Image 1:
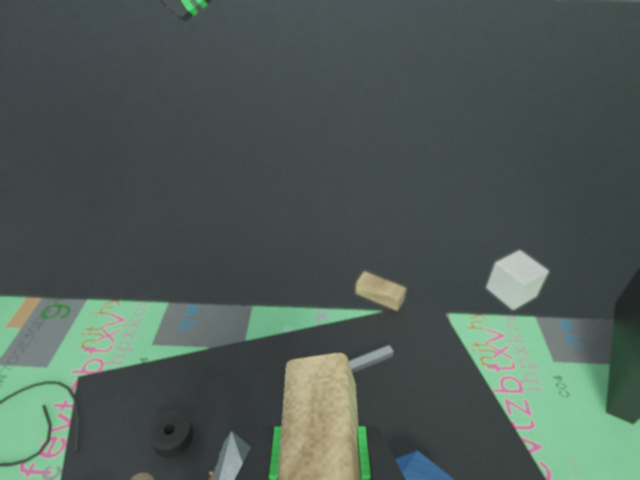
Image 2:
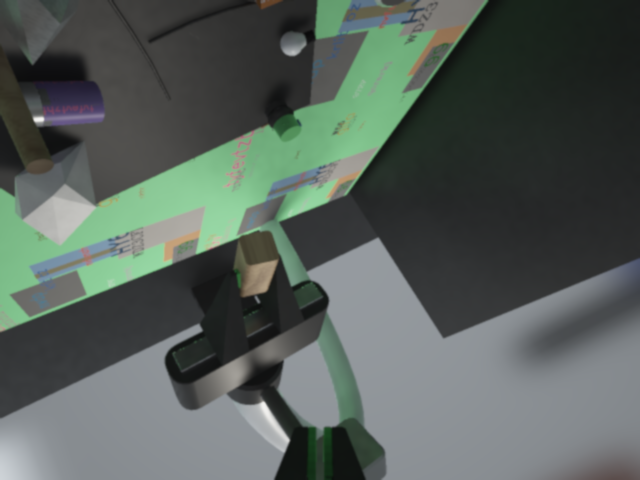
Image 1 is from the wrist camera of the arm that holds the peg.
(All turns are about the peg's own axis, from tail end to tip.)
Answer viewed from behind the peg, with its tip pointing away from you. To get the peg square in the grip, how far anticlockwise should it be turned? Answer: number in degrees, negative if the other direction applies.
-13.2
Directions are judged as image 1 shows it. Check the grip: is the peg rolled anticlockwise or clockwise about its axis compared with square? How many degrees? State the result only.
13.2° anticlockwise
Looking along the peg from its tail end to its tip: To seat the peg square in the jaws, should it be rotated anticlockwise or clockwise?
Clockwise
